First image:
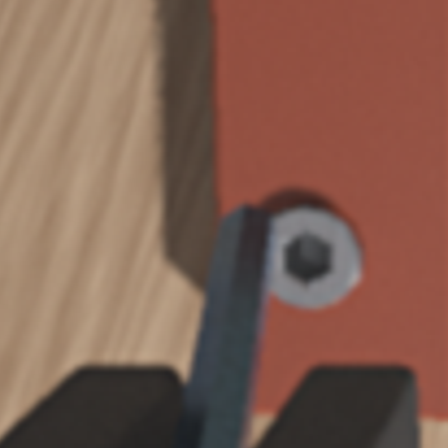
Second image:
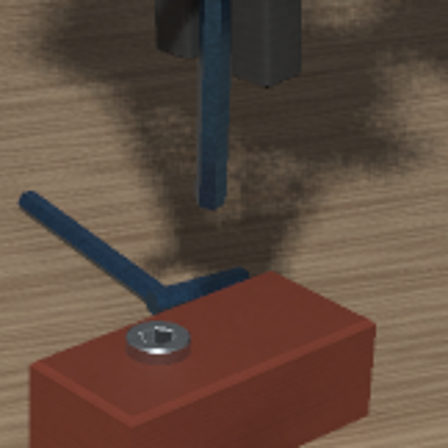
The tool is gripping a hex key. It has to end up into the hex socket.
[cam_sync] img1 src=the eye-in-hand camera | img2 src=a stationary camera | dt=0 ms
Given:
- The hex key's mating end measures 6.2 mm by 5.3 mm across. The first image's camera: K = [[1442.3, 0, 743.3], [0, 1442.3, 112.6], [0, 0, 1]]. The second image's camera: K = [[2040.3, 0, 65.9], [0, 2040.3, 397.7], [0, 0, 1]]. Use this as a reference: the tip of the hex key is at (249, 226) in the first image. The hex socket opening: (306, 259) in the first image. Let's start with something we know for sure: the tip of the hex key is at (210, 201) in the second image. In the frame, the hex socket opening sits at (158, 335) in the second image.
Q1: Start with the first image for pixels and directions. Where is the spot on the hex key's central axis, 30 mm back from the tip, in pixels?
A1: (222, 385)

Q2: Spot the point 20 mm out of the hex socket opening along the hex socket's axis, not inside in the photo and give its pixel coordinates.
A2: (255, 308)

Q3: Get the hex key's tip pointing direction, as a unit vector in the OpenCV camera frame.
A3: [-0.23, -0.39, 0.89]

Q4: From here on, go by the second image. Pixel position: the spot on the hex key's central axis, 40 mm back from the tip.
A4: (215, 37)

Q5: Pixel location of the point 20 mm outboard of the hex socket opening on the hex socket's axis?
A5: (161, 244)

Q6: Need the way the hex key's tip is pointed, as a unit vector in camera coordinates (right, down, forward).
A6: [0.03, 0.67, 0.74]

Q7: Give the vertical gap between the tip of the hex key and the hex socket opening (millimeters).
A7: 26.5 mm

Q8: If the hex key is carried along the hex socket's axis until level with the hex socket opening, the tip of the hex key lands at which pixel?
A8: (205, 321)

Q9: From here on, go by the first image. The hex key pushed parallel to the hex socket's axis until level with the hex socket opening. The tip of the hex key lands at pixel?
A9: (317, 172)

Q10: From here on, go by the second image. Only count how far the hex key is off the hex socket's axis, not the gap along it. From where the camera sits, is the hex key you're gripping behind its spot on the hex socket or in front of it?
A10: Behind

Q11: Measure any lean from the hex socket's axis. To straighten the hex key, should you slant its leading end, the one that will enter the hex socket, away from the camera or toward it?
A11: toward

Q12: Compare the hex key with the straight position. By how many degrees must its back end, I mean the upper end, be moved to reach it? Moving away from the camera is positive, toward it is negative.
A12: +18°

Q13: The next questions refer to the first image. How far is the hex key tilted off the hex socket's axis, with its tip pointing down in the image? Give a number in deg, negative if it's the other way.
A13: -13

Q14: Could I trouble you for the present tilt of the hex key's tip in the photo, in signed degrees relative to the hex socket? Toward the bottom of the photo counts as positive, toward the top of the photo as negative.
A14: -13°

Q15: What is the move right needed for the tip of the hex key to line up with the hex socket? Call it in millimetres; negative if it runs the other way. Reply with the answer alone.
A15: -2.0

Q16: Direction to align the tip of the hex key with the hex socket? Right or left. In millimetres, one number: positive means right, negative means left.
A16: -2.0
